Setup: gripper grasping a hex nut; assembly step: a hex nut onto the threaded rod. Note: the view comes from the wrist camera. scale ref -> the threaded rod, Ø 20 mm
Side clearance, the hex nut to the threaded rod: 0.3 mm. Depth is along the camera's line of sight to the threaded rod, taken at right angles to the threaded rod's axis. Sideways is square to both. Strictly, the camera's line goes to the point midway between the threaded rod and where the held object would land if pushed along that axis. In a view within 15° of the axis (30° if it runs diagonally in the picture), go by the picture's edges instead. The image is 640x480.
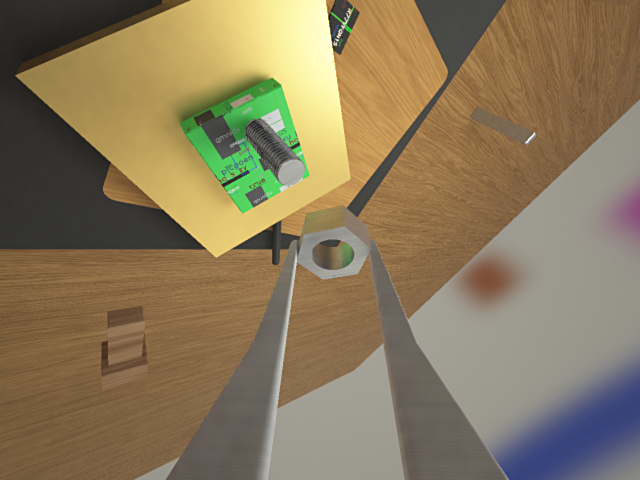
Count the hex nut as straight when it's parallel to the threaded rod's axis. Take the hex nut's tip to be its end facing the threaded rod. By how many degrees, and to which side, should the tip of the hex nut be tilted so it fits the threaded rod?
23° to the left
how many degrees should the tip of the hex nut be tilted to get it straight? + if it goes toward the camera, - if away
+24°
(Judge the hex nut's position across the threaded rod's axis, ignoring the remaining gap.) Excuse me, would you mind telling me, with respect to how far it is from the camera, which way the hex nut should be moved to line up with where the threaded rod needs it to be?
Nearer the camera
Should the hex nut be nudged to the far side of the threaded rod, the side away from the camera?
No
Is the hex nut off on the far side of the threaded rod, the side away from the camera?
Yes
